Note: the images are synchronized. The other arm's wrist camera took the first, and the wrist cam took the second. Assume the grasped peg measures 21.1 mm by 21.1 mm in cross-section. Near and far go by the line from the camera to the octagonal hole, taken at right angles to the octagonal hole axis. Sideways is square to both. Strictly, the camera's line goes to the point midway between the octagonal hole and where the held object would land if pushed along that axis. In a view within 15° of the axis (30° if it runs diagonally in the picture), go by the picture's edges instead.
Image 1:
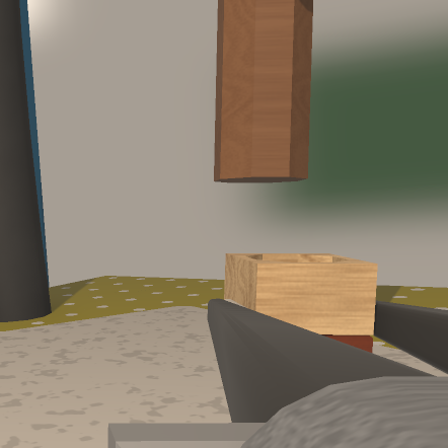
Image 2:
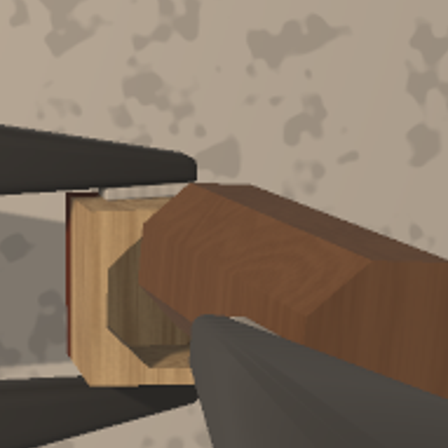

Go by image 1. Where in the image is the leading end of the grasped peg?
(259, 180)

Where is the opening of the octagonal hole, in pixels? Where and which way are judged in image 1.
(295, 258)

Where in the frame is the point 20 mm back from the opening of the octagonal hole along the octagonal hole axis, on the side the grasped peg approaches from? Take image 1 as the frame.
(299, 179)

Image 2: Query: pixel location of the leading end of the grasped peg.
(213, 256)

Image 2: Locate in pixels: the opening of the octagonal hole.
(181, 297)

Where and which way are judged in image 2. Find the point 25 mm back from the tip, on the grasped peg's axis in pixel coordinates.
(274, 289)

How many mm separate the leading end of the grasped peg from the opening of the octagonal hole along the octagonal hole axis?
19.9 mm

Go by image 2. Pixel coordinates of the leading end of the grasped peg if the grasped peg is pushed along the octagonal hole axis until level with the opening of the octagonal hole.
(181, 234)

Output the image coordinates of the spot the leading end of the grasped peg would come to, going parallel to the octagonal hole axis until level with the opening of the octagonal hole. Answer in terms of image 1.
(256, 257)

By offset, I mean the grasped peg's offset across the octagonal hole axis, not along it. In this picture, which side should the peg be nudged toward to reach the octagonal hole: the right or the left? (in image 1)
It should be nudged toward the right.

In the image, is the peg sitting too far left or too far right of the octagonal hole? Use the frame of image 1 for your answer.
Left

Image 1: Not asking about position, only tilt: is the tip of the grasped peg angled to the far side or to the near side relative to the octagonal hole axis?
near side

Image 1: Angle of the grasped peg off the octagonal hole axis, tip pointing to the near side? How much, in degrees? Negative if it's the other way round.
+3
